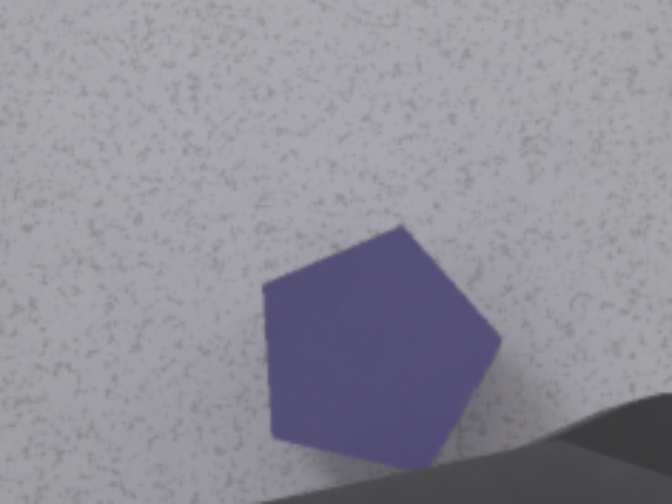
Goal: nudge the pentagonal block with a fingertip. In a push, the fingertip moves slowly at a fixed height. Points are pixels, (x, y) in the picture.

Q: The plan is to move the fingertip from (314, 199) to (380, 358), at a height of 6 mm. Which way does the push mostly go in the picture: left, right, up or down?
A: down

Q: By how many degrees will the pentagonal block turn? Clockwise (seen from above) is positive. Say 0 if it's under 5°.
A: 0
